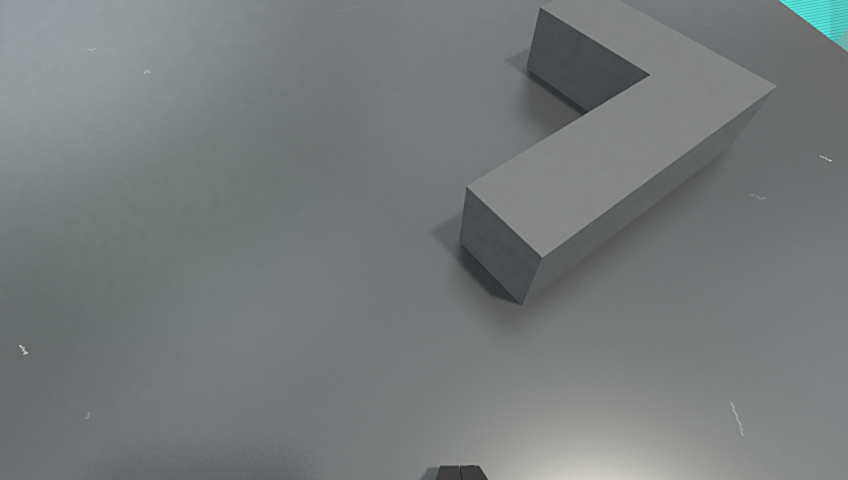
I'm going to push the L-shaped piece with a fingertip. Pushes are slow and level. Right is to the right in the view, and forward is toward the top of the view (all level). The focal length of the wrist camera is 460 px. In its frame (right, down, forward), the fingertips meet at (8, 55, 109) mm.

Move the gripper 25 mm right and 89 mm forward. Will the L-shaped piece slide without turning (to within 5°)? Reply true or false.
false

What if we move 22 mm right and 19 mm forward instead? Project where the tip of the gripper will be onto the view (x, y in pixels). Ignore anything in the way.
(542, 392)

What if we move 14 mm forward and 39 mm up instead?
(472, 361)
